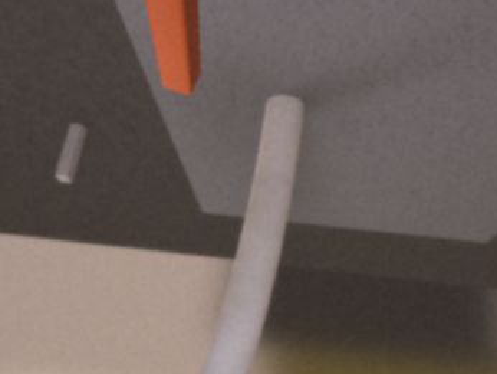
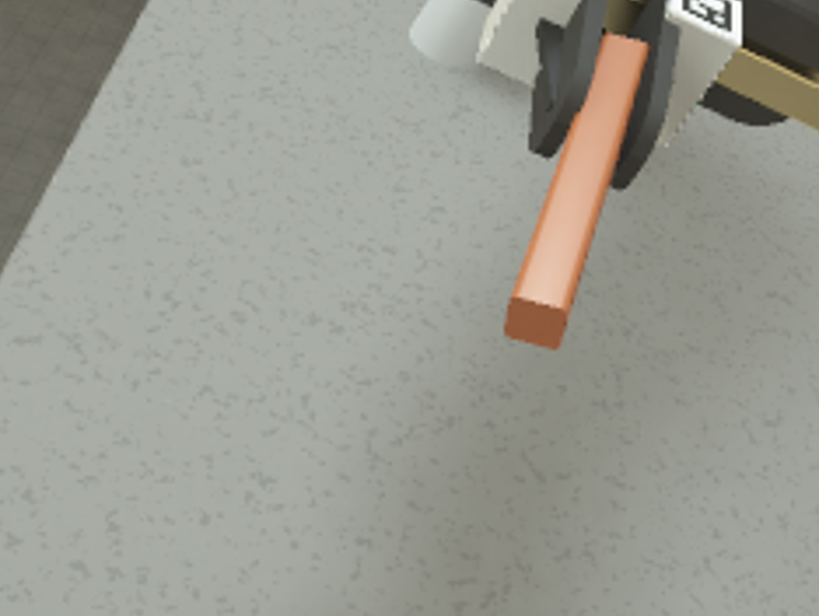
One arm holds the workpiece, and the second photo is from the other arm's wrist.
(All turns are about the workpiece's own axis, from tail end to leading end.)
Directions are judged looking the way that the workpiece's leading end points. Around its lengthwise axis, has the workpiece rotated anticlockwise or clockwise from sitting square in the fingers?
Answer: Clockwise
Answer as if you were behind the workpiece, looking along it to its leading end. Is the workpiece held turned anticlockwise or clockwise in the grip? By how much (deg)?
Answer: 18 deg clockwise
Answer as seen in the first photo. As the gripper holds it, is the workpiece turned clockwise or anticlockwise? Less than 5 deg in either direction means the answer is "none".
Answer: Clockwise
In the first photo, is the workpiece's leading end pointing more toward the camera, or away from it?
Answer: Away
